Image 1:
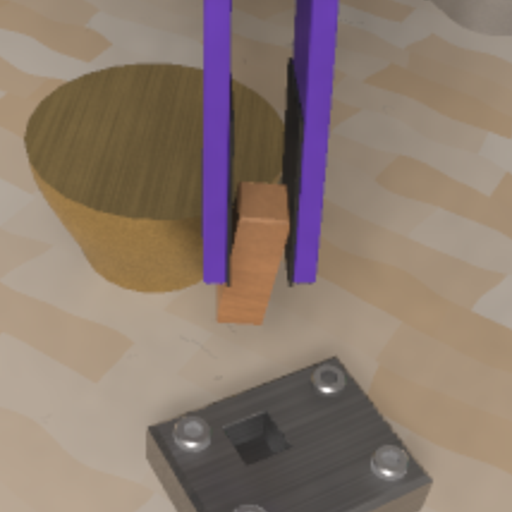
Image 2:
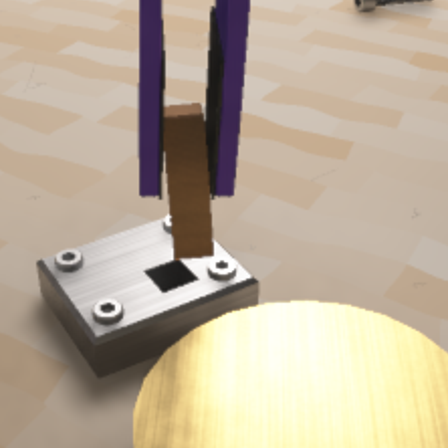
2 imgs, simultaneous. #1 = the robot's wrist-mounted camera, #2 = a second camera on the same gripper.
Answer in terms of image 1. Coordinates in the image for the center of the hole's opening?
(256, 437)

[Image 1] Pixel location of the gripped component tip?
(238, 306)

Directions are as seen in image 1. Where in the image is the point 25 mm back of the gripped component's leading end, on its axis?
(263, 206)

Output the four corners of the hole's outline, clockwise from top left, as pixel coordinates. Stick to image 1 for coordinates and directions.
(223, 427), (266, 410), (290, 446), (247, 464)

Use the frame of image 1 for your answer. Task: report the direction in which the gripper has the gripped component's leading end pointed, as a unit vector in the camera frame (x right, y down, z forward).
[-0.10, 0.59, 0.80]

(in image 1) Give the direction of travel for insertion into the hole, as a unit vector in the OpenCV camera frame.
[-0.05, 0.73, 0.68]

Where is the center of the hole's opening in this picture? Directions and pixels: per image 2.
(171, 275)

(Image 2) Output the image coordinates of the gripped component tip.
(193, 250)

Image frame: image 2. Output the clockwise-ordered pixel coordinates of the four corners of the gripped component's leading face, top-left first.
(175, 244), (209, 241), (211, 256), (176, 260)

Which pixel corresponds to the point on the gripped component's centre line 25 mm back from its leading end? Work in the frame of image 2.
(182, 116)

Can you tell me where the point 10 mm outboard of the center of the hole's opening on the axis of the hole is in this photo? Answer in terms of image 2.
(169, 235)

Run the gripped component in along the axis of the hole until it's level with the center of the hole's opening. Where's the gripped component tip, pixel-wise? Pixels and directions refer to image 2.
(194, 318)

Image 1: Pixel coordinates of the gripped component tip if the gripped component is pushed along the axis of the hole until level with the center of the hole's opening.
(230, 372)

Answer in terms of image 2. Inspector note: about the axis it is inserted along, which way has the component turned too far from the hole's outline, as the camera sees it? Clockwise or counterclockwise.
clockwise

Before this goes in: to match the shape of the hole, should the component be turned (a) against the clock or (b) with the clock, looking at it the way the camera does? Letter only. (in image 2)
a

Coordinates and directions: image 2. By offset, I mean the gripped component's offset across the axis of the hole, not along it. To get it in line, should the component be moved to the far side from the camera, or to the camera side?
To the far side from the camera, 13 mm.

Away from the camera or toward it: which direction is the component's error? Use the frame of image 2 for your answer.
Toward the camera.

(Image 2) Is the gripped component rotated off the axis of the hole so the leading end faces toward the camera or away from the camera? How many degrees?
Toward, 10 deg
